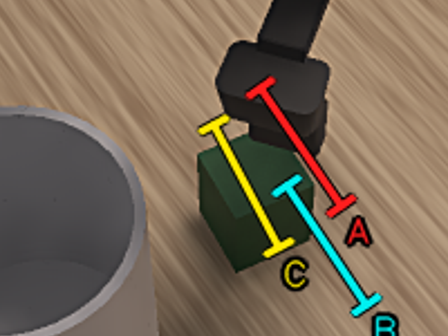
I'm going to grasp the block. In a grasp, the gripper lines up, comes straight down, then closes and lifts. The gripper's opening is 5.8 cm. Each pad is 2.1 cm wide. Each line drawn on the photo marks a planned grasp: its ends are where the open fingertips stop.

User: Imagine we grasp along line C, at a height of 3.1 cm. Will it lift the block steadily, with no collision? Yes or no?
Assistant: Yes
